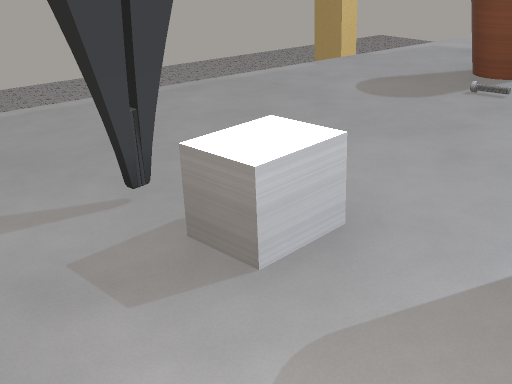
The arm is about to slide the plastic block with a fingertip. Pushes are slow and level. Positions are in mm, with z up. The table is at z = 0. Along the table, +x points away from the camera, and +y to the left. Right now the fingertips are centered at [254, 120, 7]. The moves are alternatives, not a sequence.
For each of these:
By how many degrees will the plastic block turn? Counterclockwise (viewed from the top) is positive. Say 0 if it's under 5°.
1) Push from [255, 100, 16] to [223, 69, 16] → 0
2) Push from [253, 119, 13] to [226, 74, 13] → 0
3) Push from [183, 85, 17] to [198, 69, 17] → 12
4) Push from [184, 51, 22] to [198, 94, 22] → -39
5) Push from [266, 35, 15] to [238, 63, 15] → 15
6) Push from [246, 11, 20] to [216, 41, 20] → -19
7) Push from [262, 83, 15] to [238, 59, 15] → -13
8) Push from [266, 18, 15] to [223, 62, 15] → 0
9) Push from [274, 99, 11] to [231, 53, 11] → -25
